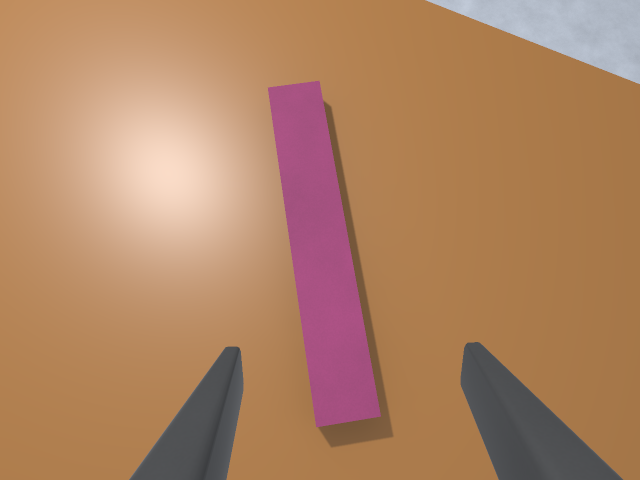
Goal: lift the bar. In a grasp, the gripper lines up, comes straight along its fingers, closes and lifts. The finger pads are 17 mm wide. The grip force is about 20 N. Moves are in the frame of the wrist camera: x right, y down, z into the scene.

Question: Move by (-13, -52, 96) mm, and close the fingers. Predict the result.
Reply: It's held firmly, and lifts cleanly.

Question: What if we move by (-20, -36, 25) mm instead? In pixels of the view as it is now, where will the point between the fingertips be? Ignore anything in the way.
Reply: (292, 250)

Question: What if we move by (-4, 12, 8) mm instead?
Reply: (339, 395)
